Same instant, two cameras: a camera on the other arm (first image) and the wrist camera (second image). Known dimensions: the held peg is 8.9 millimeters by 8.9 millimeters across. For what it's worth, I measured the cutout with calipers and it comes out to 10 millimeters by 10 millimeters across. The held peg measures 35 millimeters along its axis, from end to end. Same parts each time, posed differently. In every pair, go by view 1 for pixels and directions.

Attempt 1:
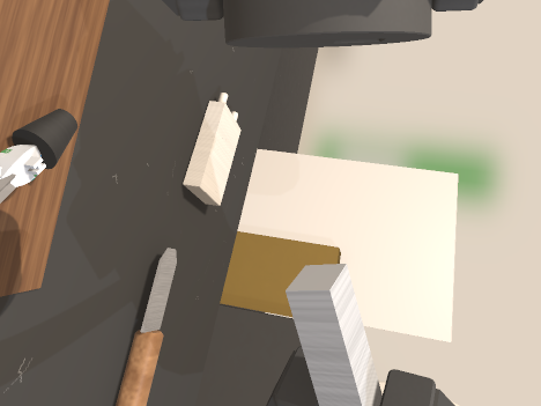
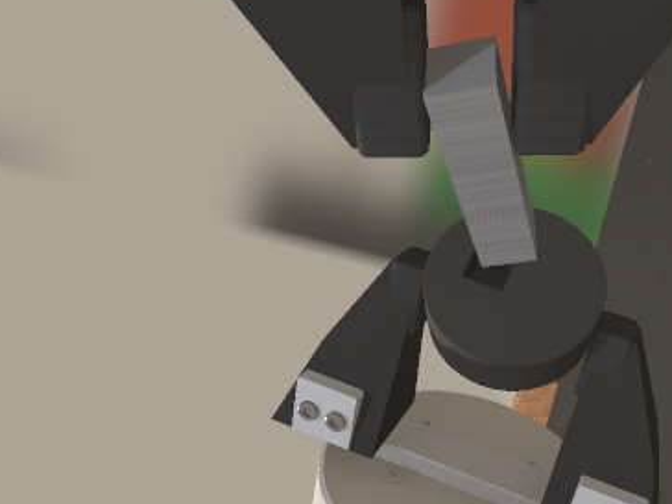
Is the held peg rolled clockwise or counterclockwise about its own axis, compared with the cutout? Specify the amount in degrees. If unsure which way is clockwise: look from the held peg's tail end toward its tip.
Counterclockwise, 22 degrees
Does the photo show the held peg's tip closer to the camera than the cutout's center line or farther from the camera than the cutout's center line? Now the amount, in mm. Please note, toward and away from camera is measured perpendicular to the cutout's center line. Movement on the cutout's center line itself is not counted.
Closer, 19.4 mm
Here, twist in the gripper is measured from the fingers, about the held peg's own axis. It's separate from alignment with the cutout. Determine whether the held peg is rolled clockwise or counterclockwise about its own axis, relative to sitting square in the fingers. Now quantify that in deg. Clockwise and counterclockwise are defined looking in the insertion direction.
Clockwise, 1 degree
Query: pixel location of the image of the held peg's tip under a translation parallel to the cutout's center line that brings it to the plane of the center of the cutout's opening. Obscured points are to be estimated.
[308, 35]

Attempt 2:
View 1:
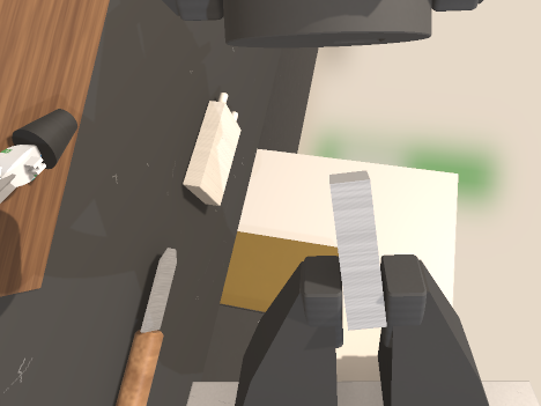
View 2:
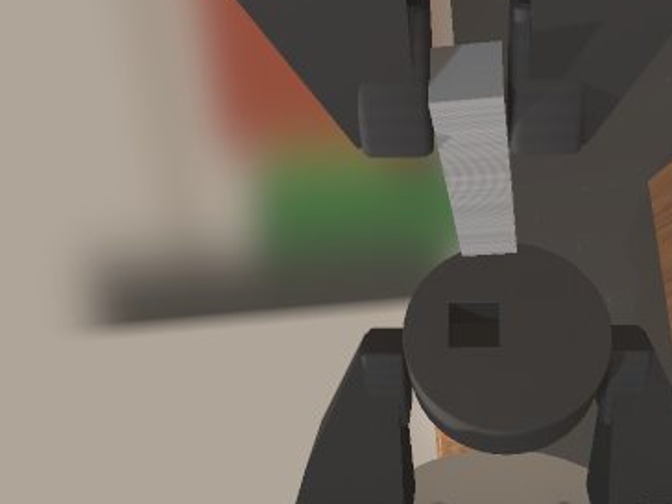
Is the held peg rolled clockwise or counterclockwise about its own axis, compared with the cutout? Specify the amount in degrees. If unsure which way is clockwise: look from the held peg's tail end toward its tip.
0 degrees
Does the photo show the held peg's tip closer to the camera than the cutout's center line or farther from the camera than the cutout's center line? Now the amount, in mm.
Farther, 2.0 mm
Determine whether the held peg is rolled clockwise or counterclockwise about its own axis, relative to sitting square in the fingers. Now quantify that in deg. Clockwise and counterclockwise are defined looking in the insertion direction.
0 degrees
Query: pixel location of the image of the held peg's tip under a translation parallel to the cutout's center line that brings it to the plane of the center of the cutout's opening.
[346, 42]

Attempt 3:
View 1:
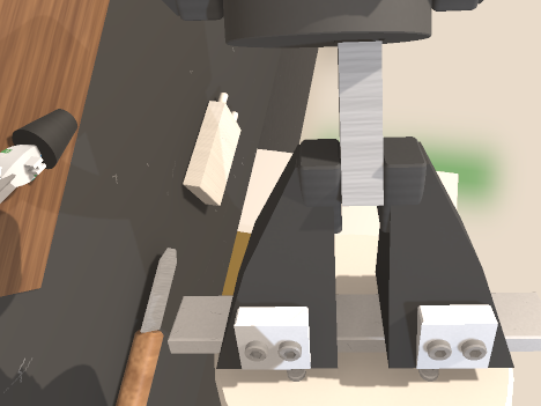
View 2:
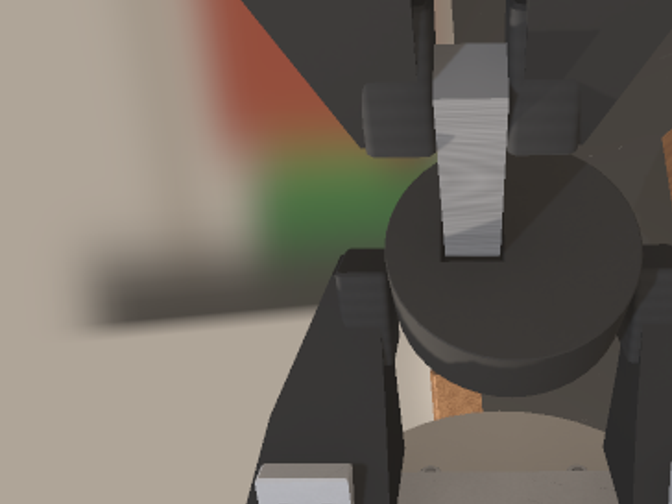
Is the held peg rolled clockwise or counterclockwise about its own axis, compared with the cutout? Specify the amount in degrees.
0 degrees
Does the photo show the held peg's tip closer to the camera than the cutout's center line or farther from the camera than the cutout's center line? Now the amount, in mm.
0.0 mm
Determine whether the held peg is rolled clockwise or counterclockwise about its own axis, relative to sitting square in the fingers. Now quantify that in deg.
0 degrees
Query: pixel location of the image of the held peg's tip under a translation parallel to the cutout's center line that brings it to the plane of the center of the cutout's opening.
[358, 41]

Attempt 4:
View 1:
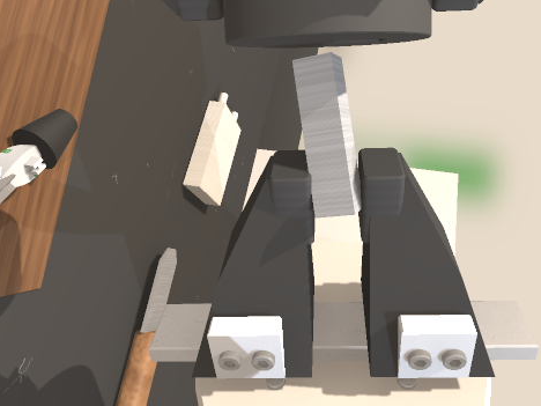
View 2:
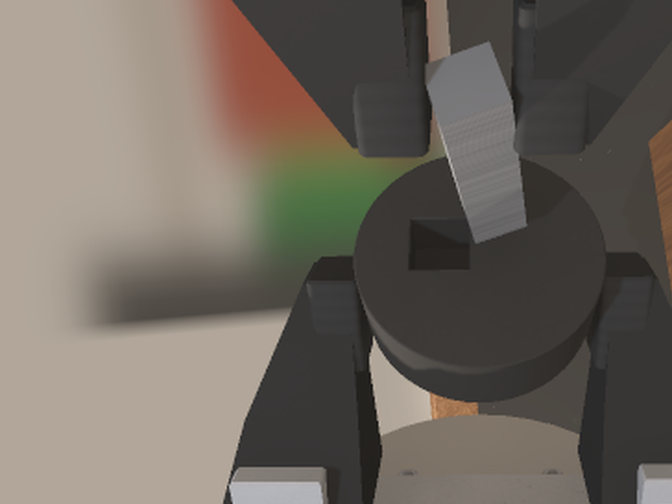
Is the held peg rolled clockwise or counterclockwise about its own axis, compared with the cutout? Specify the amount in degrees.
Counterclockwise, 16 degrees
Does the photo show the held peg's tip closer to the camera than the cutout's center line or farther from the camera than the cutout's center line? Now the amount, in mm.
Farther, 3.6 mm
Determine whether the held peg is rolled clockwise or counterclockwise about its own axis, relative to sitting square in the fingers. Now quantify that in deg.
Counterclockwise, 17 degrees
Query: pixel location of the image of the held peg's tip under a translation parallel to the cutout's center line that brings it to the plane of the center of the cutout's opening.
[317, 43]
